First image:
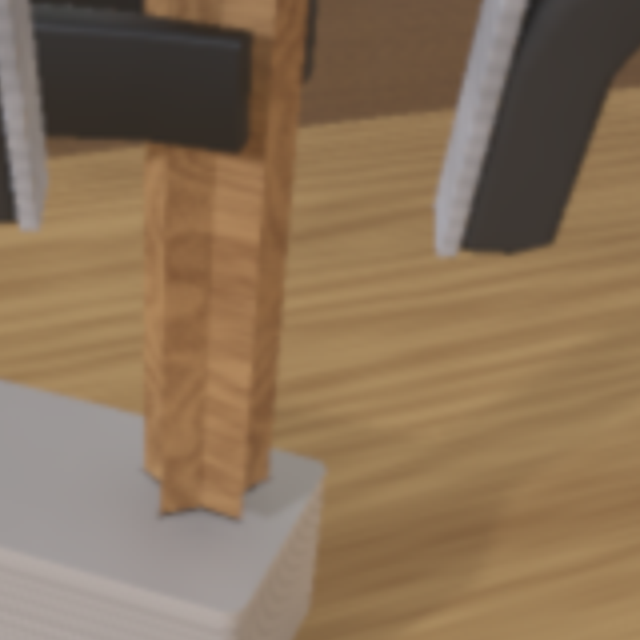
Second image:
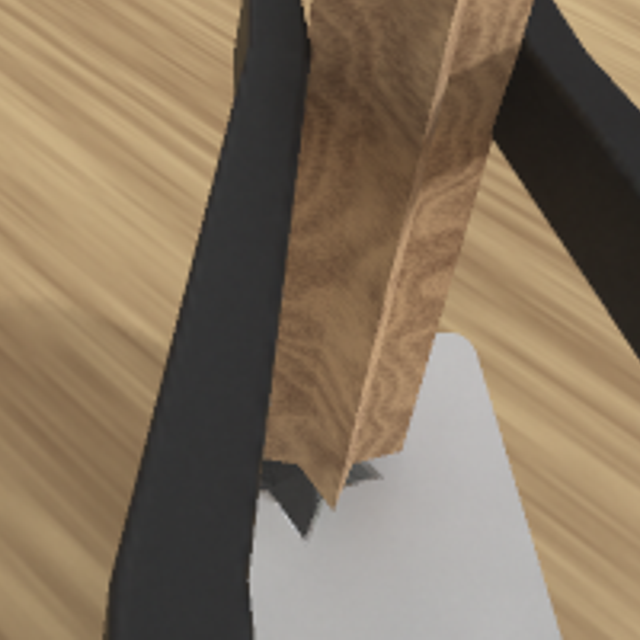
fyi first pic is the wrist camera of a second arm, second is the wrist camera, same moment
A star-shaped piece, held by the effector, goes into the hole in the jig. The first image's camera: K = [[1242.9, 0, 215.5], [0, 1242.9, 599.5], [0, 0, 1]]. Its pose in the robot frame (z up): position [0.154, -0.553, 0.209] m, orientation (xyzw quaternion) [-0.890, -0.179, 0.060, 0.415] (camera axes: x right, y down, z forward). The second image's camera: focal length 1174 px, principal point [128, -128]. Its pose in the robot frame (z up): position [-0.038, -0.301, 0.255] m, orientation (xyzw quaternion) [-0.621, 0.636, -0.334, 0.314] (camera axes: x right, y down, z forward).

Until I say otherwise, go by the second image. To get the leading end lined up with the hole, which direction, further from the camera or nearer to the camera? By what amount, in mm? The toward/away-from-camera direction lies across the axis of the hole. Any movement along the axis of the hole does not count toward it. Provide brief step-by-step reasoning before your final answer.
The second image: leading end at [319, 428], hole at [292, 451]
The first image: leading end at [204, 484], hole at [204, 486]
Let g be the gap along the axis, d the offset away from the second image's camera, and s the offset to the right in the second image
s ≈ 4.0 mm
In the second image it looks 4.8 mm out along the axis: 0.49 g + 0.87 d - 0.01 s = 4.8
In the first image it looks 0.4 mm out along the axis: 0.82 g - 0.37 d - 0.44 s = 0.4
Solving: g = 4.1 mm, d = 3.3 mm
=> 3.3 mm nearer

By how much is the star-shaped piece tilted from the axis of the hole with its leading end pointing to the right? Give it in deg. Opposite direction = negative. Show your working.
Leading end at [319, 428]
50 mm back along its center line: [355, 255]
If it were straight, that would be at [354, 255]
The difference has a component of 1.3 px to the right
At about 6.64 px/mm, that's 1.3 / 6.64 = 0.2 mm
Its back end leans asin(0.2 / 50) = 0° that way
=> 0
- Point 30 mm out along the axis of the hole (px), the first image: [209, 369]
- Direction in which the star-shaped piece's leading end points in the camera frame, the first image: [-0.04, 0.76, 0.65]
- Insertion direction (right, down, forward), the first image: [-0.04, 0.76, 0.65]
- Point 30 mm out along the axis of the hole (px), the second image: [309, 355]
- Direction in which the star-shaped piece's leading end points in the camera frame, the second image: [-0.02, 0.81, 0.58]
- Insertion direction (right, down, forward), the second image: [-0.02, 0.81, 0.58]
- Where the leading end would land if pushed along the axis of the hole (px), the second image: [316, 440]
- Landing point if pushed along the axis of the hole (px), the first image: [204, 499]
